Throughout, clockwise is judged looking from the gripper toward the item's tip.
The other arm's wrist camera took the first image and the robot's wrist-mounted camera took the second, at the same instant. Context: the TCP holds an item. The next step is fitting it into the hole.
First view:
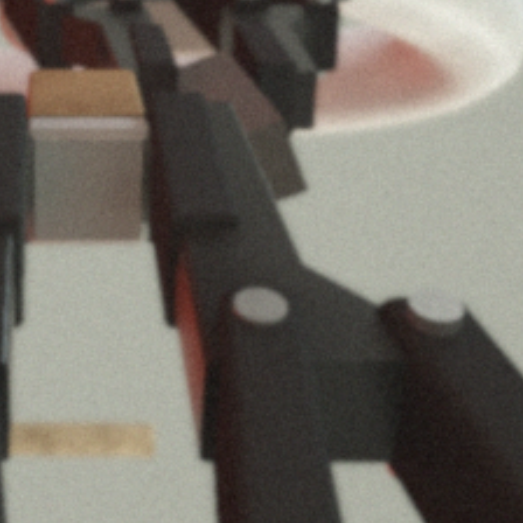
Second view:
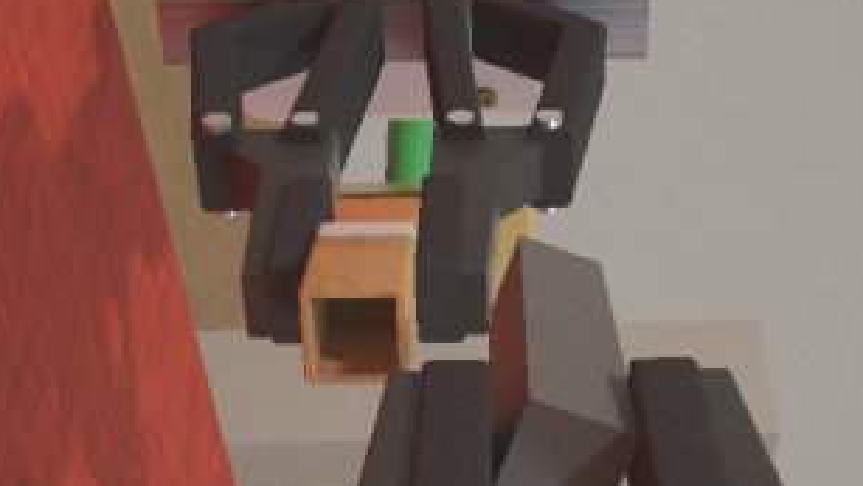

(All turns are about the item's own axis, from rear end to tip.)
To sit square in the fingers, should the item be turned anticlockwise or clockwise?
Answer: Anticlockwise

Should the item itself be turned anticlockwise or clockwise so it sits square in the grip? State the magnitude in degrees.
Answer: Anticlockwise, 21°
